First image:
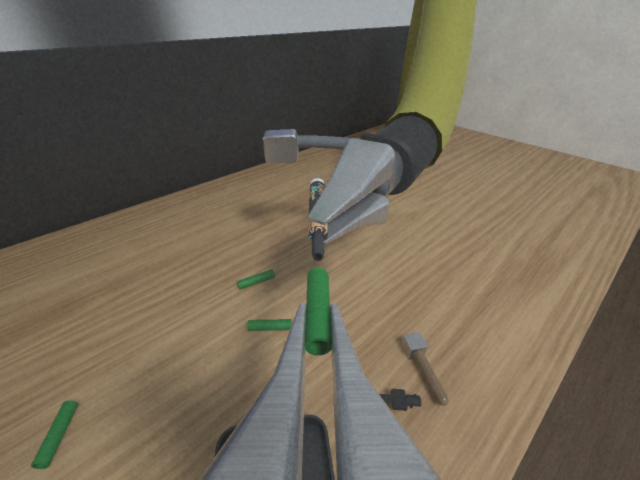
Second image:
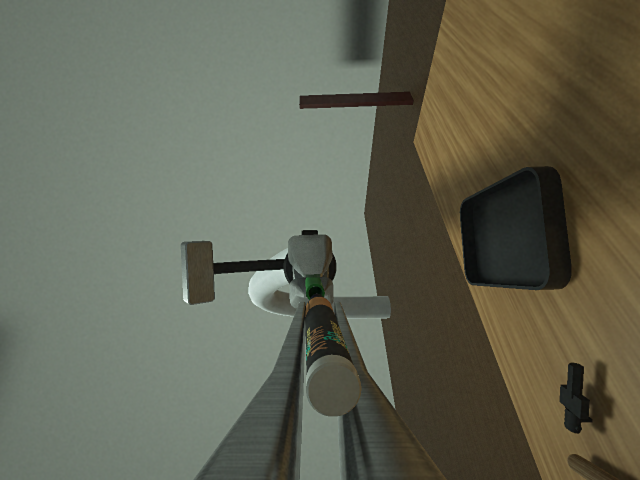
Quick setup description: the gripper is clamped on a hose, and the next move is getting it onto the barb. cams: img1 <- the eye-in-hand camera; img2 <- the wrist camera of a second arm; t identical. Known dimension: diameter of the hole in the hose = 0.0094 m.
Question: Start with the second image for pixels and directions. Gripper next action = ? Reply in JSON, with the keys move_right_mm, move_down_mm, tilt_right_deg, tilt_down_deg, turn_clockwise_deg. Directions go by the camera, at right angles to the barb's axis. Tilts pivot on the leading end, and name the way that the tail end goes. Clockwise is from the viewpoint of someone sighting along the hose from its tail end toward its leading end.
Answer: {"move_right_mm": 0.1, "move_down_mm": 0.2, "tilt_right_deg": 0, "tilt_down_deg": 0, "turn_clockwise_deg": 0}
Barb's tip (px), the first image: (318, 256)
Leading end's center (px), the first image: (318, 275)
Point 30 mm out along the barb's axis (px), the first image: (318, 289)
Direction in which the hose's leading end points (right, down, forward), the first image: [-0.01, -0.56, 0.83]
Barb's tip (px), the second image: (316, 299)
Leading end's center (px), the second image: (315, 293)
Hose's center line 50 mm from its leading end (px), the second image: (313, 281)
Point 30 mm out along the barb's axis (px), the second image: (314, 290)
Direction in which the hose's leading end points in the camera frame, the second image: [0.05, 0.03, -1.00]
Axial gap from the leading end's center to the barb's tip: 18 mm
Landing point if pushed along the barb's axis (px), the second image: (316, 299)
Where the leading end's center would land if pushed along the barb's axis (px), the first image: (317, 256)
